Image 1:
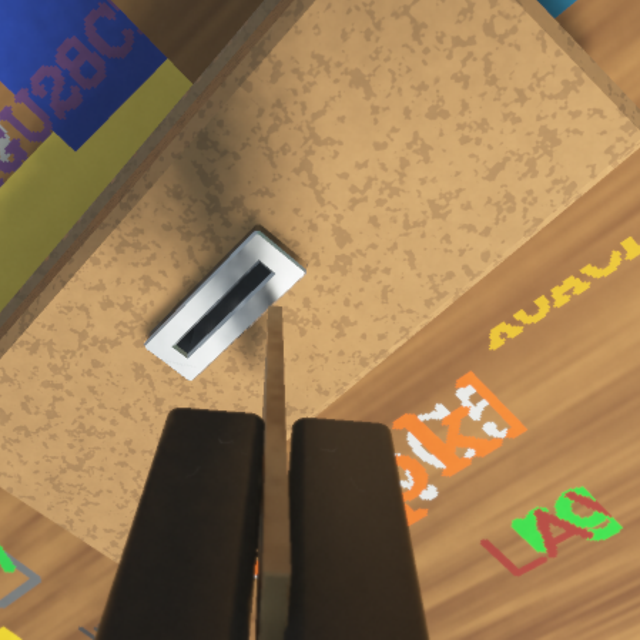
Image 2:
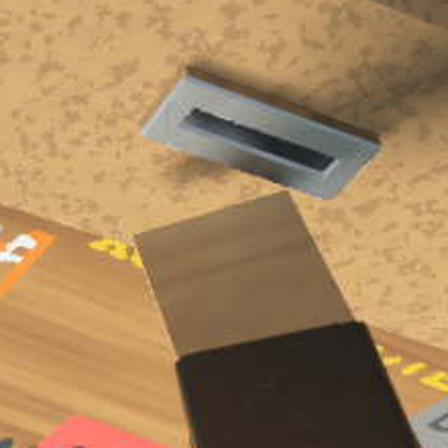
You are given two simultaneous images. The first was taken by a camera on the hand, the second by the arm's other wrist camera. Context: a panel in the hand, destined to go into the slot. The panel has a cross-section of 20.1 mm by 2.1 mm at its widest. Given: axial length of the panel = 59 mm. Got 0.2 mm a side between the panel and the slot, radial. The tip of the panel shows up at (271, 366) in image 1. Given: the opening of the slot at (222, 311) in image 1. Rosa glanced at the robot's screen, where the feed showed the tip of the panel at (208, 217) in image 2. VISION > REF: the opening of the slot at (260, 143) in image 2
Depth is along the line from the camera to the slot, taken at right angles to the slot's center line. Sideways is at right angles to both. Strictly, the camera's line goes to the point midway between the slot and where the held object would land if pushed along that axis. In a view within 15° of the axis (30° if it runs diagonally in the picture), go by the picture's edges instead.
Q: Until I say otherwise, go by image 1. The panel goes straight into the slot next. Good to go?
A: No. Tilt the panel's tail end 10 degrees away from the camera, pivoting on its tip. Turn it 39 degrees clockwise, as seen from its tail end. Shift the panel 9.0 mm left and 6.5 mm toward the camera. Then push it straight in.
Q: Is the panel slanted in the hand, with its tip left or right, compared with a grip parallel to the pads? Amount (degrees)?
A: left, 2 degrees
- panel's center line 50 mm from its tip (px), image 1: (270, 595)
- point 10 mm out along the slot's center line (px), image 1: (214, 346)
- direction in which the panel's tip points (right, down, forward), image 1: [0.03, -0.28, 0.96]
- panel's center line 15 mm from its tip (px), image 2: (245, 301)
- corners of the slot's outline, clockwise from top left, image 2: (194, 110), (336, 161), (323, 174), (183, 125)
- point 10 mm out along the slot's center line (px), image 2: (272, 198)
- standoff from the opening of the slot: 3.2 mm
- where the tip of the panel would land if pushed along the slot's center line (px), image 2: (206, 200)
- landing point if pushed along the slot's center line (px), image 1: (272, 354)
